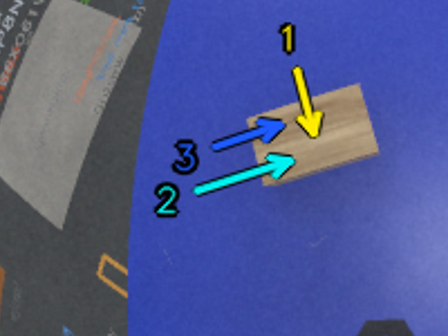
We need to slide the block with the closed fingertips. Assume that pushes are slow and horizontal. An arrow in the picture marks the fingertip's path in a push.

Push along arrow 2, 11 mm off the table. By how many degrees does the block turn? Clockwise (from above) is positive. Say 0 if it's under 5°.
-10

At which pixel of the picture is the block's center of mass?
[314, 137]

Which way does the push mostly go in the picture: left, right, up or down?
right

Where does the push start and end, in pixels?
From [197, 190] to [289, 160]
